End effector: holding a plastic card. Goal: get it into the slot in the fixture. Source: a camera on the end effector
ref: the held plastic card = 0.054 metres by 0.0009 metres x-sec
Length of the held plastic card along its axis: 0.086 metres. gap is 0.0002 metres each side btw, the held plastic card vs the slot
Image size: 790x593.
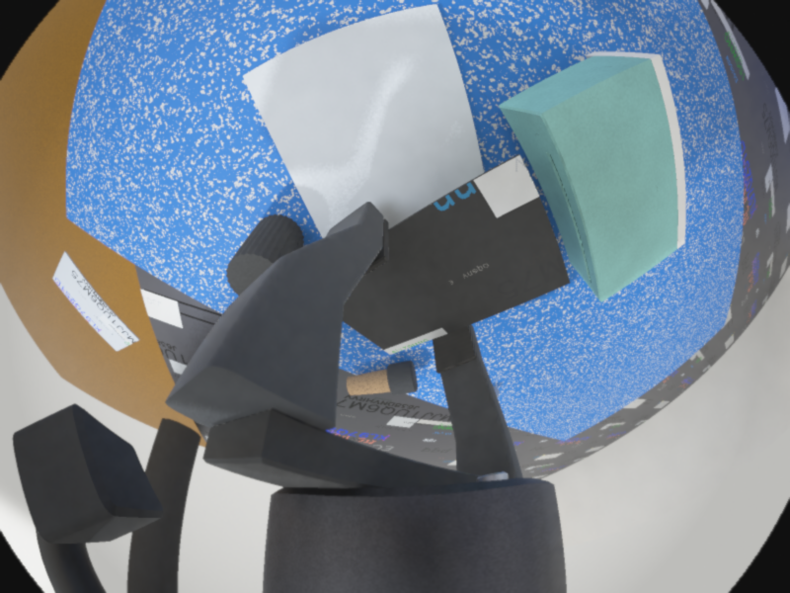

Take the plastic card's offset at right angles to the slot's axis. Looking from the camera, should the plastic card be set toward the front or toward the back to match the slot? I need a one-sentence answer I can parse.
It should be set toward the back.
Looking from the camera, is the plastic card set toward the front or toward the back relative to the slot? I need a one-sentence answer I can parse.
It is set toward the front.
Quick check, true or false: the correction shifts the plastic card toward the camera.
False
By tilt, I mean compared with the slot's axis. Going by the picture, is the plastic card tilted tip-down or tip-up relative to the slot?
tip-down
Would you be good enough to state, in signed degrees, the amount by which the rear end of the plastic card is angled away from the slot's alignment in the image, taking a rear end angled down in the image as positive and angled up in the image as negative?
-6°
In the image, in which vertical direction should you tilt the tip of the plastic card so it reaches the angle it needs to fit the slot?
Up
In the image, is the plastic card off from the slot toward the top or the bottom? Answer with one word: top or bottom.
top
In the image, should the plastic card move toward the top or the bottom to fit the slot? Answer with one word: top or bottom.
bottom
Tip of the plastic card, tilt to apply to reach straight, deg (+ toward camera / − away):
-6°
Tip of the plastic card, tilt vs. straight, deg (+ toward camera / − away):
6°
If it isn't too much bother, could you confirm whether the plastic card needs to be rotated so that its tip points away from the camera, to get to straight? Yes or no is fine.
Yes
